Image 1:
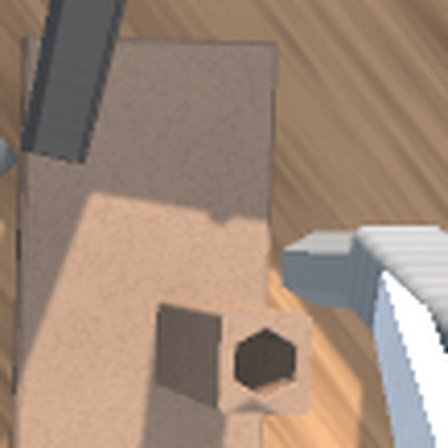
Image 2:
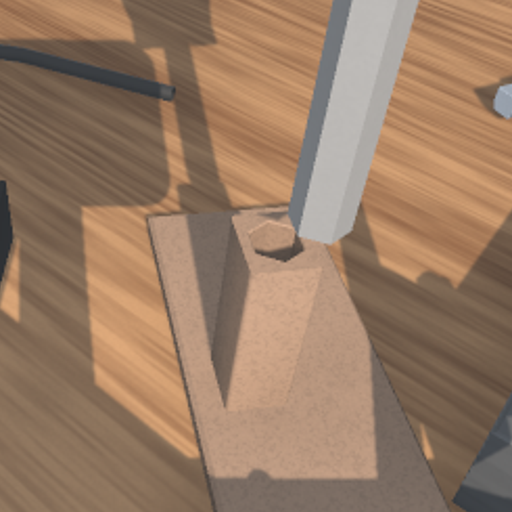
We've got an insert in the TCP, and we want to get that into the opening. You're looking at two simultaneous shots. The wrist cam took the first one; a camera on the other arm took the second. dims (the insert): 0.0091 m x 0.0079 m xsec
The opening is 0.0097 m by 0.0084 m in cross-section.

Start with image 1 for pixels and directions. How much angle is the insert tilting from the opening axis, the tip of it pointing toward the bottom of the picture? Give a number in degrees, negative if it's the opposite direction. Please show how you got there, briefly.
Tip at [312, 268]
10 mm back along its center line: [340, 270]
If it were straight, that would be at [340, 270]
The difference has a component of 0.0 px toward the top of the picture
At about 8.35 px/mm, that's 0.0 / 8.35 = 0.0 mm
Its rear end leans asin(0.0 / 10) = 0° that way
Final answer: 0
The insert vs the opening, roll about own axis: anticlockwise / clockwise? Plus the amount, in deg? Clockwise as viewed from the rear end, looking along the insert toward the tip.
1 deg anticlockwise
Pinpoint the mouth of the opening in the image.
[265, 363]
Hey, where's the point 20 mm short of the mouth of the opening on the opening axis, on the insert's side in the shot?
[314, 378]
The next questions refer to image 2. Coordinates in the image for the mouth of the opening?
[276, 240]
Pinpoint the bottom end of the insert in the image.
[319, 222]
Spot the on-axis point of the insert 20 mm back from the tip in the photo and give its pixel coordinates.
[349, 102]
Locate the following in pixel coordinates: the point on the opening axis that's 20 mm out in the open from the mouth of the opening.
[296, 144]
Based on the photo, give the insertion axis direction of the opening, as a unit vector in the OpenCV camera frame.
[-0.05, 0.75, 0.66]
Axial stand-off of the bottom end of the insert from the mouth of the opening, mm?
16.6 mm
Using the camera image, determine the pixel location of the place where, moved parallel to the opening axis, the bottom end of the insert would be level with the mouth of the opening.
[299, 301]
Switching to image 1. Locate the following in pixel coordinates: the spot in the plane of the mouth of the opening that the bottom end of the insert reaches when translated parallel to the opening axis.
[271, 265]
